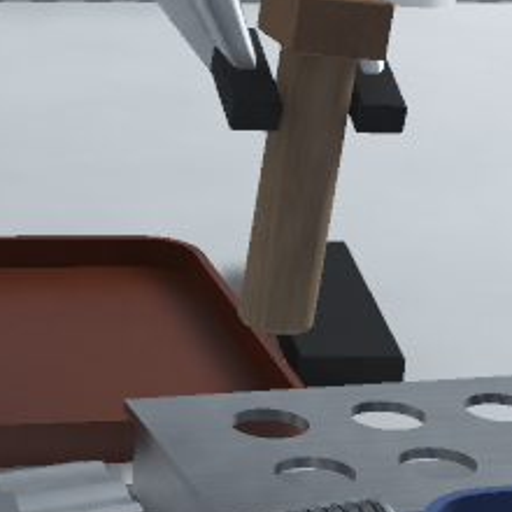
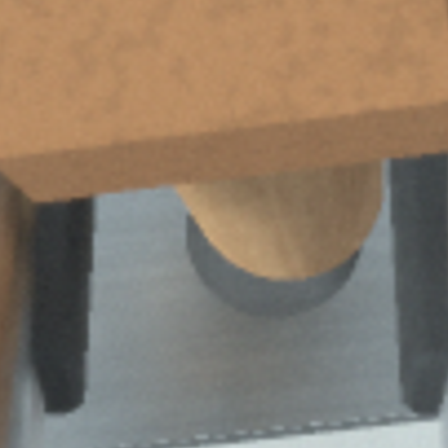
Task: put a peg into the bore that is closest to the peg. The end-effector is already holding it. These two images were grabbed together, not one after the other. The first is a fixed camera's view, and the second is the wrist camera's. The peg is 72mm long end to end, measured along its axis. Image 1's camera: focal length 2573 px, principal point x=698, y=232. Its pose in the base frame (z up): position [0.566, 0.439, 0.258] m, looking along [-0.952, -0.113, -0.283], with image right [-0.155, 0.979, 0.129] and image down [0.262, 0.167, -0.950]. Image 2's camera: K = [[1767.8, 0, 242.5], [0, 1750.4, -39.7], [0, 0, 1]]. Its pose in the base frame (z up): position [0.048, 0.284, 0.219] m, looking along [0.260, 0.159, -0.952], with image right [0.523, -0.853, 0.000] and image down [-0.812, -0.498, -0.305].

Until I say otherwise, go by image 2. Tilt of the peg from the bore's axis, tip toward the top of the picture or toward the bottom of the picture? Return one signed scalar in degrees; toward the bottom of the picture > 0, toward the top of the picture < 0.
-0.6
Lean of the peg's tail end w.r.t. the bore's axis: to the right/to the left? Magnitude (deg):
left, 4.3 degrees
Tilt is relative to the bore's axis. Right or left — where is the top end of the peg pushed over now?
It is pushed over to the left.
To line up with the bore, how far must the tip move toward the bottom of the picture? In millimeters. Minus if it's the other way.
0
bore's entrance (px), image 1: x=269, y=423
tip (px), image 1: x=274, y=323
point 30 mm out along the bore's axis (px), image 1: x=281, y=289
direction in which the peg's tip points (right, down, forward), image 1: [-0.19, 0.95, 0.24]
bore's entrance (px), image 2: x=274, y=228
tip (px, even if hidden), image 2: x=288, y=185
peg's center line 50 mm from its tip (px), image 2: x=241, y=29
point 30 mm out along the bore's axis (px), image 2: x=280, y=167
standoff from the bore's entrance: 23 mm
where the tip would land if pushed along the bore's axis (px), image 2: x=282, y=228
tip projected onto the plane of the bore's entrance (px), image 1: x=266, y=423
